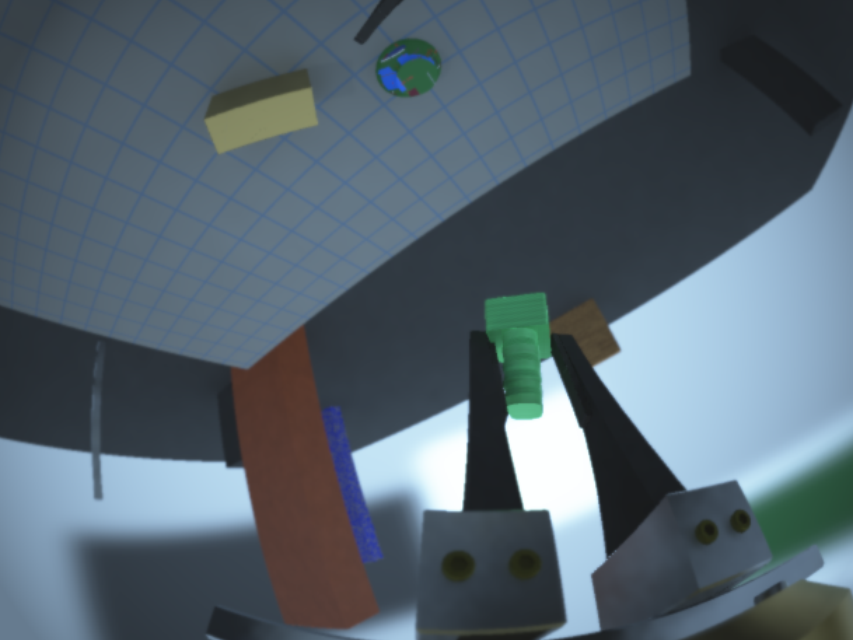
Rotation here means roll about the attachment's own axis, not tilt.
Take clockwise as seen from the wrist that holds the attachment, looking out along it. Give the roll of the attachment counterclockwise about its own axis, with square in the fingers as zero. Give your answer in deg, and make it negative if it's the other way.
19

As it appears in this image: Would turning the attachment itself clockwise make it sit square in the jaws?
yes

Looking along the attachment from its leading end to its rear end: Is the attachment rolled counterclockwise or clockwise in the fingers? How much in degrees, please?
clockwise, 19°
